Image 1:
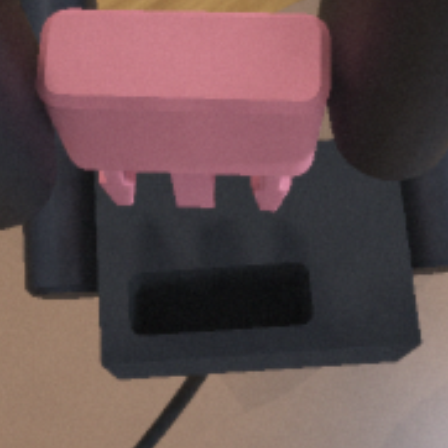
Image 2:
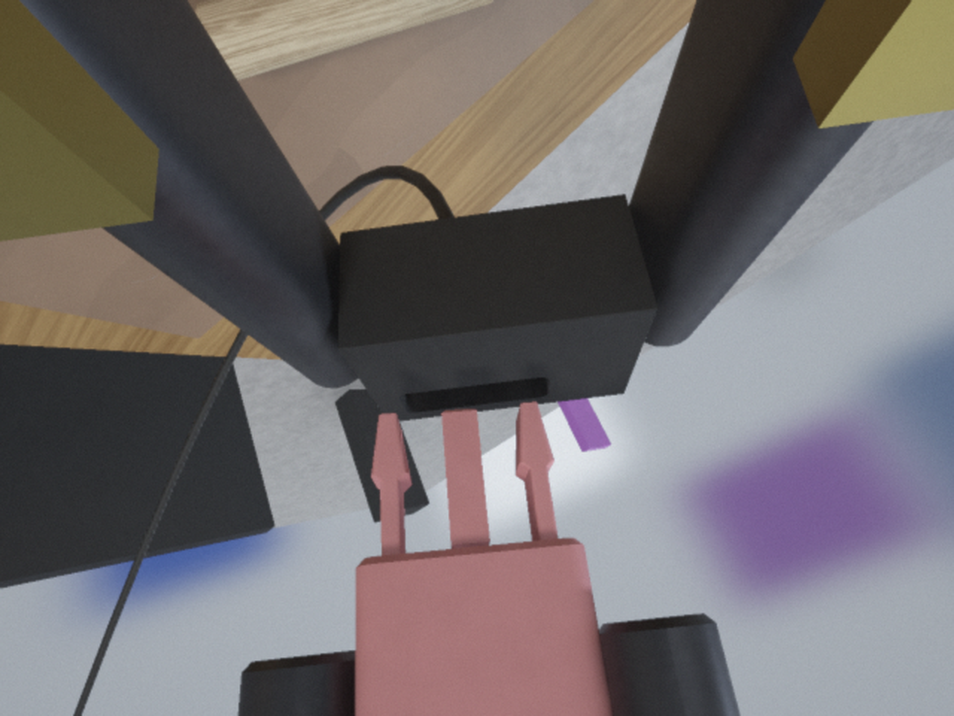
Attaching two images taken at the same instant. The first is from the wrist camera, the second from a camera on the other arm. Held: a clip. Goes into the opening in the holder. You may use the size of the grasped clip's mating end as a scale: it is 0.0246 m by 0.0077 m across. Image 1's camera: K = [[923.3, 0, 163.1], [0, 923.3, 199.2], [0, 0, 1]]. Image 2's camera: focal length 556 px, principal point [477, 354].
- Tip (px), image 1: [197, 181]
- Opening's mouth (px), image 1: [219, 298]
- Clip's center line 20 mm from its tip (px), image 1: [190, 128]
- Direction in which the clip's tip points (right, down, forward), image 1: [0.07, 0.29, 0.95]
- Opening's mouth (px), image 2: [475, 395]
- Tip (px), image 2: [459, 417]
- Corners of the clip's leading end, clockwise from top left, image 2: [378, 414], [537, 401], [531, 421], [385, 432]
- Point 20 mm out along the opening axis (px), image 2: [487, 511]
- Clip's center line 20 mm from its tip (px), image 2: [471, 564]
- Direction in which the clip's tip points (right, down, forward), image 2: [-0.10, -0.89, 0.45]
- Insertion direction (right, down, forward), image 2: [-0.10, -0.89, 0.45]
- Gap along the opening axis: 9 mm
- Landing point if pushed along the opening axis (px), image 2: [454, 361]
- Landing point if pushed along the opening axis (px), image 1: [199, 200]
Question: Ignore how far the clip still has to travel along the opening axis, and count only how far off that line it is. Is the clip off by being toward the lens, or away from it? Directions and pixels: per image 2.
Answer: Toward the lens, 15 mm.
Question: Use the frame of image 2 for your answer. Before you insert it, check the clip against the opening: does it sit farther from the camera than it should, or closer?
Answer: Closer
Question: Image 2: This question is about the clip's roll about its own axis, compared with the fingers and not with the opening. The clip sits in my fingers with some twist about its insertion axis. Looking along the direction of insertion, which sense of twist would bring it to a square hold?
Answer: Counterclockwise
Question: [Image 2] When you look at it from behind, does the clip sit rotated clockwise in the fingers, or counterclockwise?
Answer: clockwise
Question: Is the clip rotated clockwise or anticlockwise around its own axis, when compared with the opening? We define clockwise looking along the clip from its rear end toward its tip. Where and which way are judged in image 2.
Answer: Clockwise
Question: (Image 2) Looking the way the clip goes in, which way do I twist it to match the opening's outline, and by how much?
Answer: Counterclockwise, 7°
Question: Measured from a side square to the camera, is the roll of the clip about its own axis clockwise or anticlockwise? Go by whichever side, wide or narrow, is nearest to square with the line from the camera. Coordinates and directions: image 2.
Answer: Clockwise
